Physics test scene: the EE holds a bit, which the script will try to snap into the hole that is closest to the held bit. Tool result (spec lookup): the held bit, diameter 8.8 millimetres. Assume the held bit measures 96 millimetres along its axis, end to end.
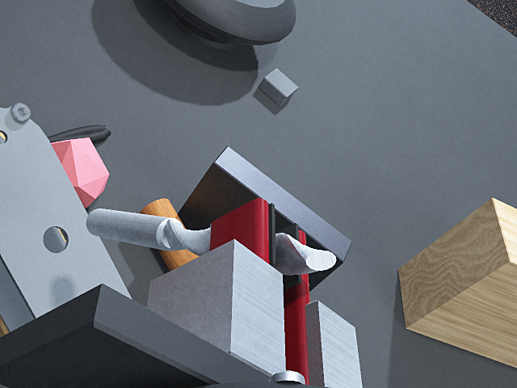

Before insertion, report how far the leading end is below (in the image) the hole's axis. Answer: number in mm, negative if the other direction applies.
-1.5
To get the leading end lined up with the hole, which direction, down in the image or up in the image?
down
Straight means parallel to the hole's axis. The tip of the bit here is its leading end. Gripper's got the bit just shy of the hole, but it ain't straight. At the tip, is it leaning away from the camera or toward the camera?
Away
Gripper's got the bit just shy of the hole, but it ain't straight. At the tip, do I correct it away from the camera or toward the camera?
Toward
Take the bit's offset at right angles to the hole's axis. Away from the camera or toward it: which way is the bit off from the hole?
toward
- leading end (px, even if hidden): [97, 222]
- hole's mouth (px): [56, 239]
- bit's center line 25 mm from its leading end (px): [137, 229]
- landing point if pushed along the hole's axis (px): [47, 238]
